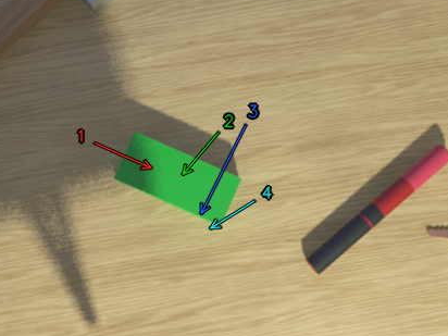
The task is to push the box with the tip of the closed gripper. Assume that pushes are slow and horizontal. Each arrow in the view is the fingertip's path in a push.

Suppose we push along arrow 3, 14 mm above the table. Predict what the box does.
It slides, and turns clockwise by about 45° (seen from above).
